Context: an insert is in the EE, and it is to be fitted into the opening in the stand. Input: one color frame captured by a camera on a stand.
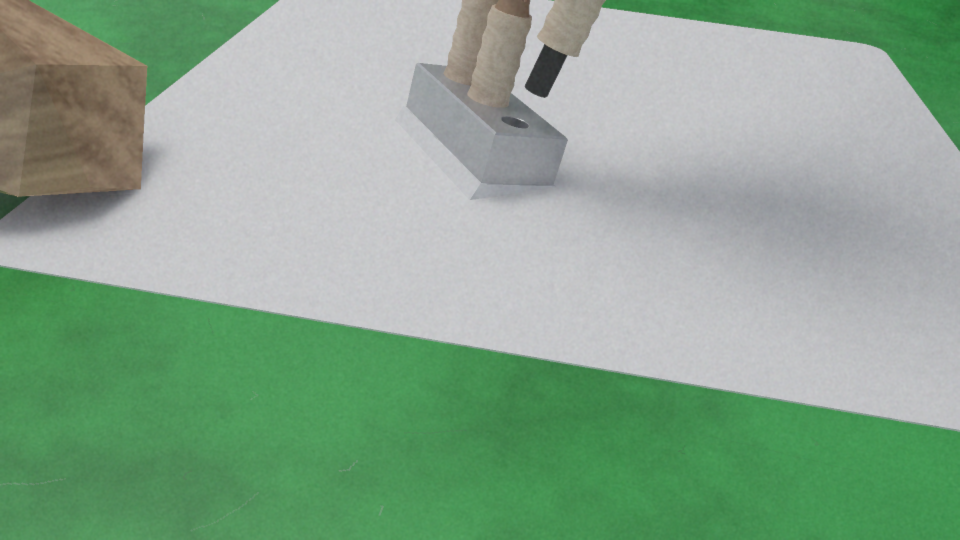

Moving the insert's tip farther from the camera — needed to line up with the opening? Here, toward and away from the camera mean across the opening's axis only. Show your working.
Tip at [535, 91], opening at [515, 122]
Gap along the axis ≈ 11.5 mm
Pushed straight in, it lands at [526, 122]
Its miss has a component of 3.1 px farther from the camera
Scale that way ≈ 0.87 px/mm
Offset = 3.1 / 0.87 = 3.6 mm
=> No
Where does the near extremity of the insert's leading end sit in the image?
[534, 94]
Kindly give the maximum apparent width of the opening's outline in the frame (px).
29
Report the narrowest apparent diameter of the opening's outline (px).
9
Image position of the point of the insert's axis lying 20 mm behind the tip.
[561, 39]
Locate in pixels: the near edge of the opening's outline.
[513, 126]
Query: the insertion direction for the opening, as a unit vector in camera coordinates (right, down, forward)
[-0.25, 0.86, 0.45]
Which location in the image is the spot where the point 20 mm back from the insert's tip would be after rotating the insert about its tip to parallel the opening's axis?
[552, 36]
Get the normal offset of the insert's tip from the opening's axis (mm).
5.3
